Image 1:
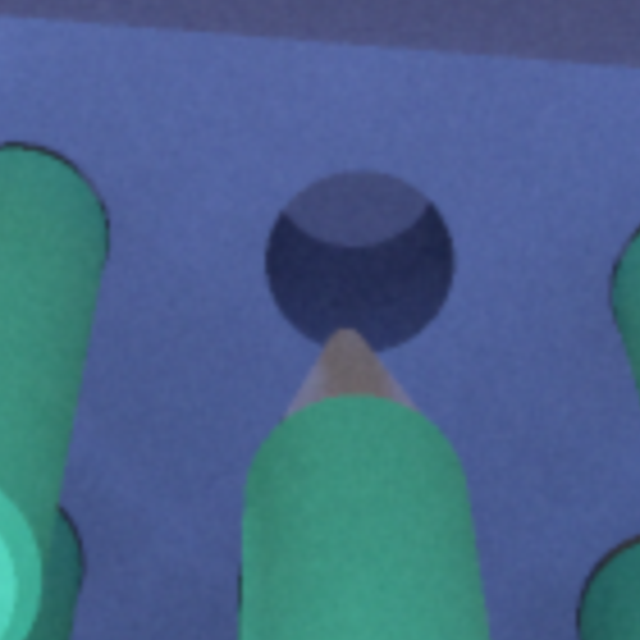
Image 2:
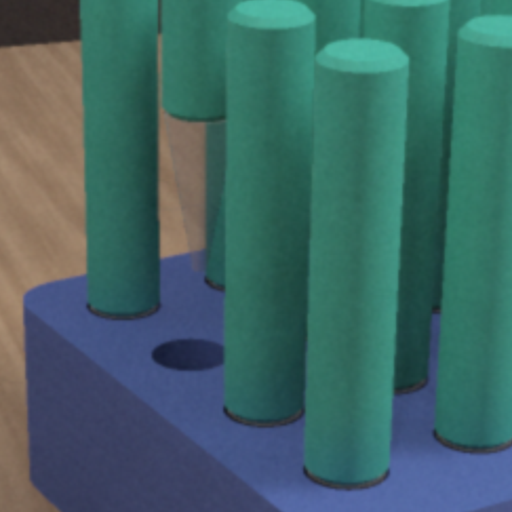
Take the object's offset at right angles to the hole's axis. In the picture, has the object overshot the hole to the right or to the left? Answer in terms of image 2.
It has overshot to the right.
